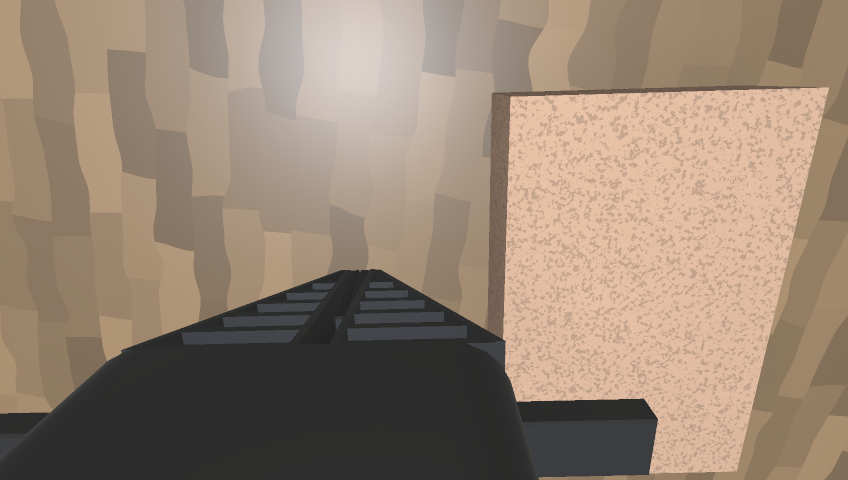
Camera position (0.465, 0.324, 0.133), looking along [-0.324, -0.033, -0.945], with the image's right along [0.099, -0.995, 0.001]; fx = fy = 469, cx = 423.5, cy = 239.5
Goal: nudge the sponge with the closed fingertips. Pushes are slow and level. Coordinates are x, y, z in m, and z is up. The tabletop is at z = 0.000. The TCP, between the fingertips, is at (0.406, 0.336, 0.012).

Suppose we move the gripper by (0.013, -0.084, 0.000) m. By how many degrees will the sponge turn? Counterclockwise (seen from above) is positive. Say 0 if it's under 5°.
0
